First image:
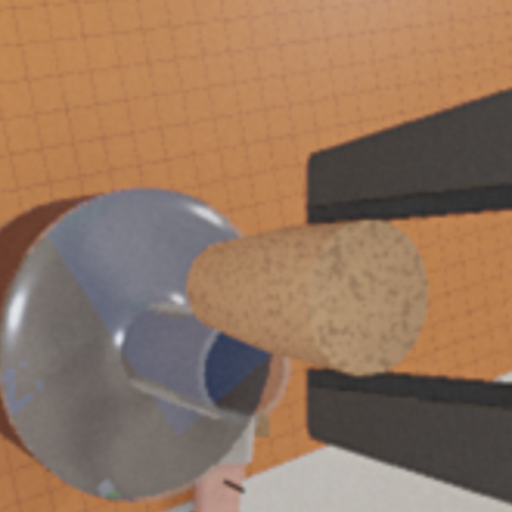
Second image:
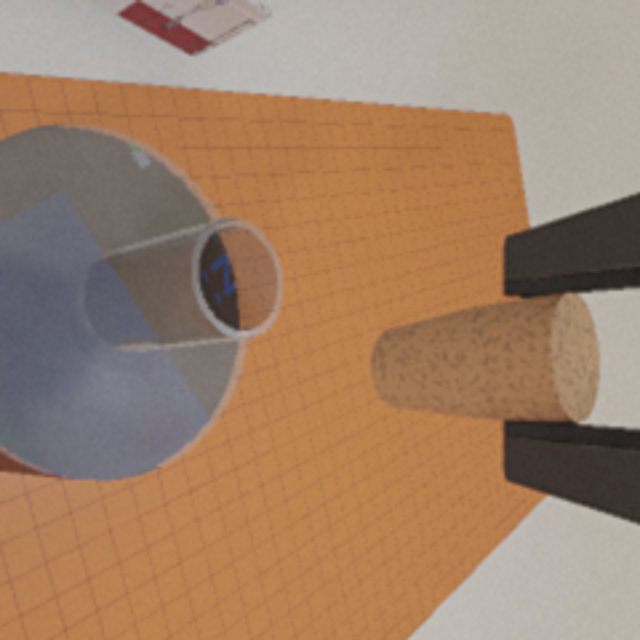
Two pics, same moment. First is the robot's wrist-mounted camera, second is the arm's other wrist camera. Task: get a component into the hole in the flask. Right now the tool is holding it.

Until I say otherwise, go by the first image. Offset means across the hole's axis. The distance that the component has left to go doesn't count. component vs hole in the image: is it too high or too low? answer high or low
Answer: high
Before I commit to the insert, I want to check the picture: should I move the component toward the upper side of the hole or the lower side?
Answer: Move it toward the lower side in the picture.
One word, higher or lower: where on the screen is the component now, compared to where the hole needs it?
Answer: higher
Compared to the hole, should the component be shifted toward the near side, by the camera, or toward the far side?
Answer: Toward the far side, 18.9 mm.
